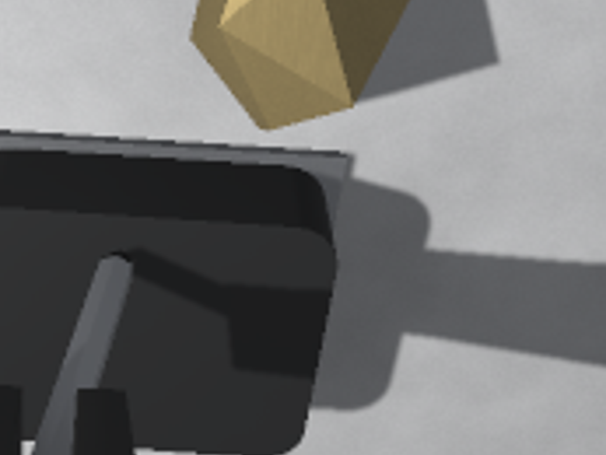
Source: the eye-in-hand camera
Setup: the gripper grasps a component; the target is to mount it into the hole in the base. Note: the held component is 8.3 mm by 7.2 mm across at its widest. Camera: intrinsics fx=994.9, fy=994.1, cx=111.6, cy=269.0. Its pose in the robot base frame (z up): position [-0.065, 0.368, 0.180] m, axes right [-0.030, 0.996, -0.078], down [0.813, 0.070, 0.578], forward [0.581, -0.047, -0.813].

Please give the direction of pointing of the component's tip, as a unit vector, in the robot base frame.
[-0.09, 0.14, -0.99]
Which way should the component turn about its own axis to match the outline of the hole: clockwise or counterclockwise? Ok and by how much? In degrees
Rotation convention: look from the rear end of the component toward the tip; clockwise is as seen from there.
Unclear from this view: somewhere between 4° clockwise and 24° counterclockwise. I'd look again from closer, or from another side.
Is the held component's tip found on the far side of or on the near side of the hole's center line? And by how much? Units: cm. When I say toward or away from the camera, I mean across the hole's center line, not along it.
near side, 0.26 cm
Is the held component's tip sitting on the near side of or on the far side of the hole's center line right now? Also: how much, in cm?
near side, 0.26 cm
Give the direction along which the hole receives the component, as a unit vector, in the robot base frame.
[0.00, 0.00, -1.00]
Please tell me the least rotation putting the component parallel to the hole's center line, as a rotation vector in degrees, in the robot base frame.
[-8, -5, 0]
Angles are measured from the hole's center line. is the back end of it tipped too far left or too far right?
left
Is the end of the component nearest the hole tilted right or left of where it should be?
right
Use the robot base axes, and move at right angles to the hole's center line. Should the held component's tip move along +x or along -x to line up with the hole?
+x
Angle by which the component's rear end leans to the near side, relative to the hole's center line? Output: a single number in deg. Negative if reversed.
-6
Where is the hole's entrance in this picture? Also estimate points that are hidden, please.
(119, 265)
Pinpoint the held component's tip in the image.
(116, 268)
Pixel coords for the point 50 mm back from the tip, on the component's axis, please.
(58, 440)
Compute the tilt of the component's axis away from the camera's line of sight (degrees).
42°
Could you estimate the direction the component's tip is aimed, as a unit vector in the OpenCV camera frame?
[0.22, -0.64, 0.74]
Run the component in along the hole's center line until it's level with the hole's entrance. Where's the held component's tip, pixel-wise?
(118, 255)
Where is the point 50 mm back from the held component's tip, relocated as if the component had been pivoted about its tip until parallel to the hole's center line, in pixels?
(95, 427)
